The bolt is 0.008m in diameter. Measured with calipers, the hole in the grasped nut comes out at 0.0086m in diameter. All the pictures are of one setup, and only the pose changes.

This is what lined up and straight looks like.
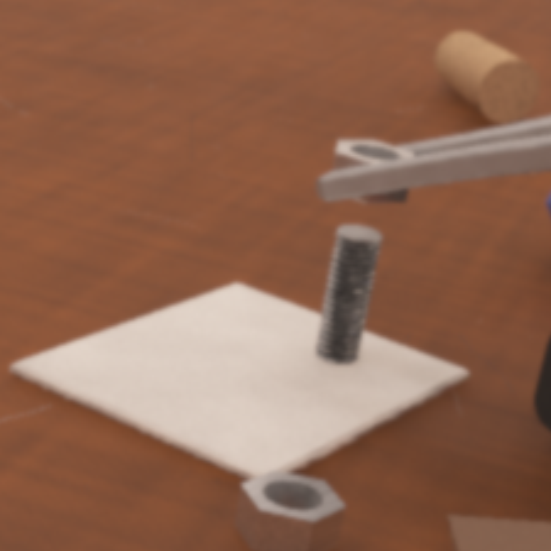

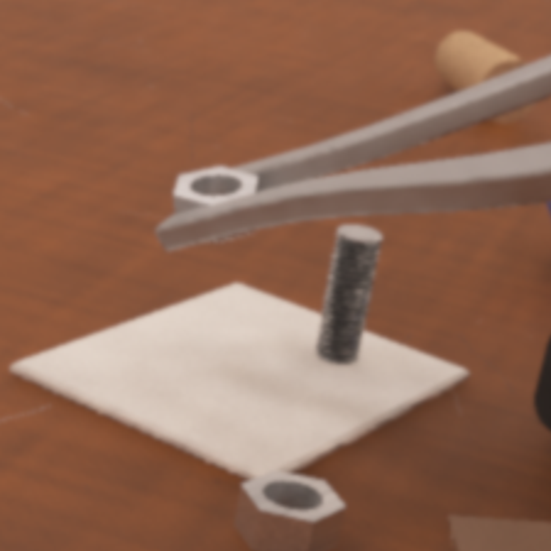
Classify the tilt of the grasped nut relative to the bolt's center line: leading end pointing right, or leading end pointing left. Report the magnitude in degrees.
9° right

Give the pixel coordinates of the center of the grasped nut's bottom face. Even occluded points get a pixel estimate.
(217, 223)

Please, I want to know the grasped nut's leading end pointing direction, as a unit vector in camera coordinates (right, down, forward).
[0.05, 0.84, 0.54]
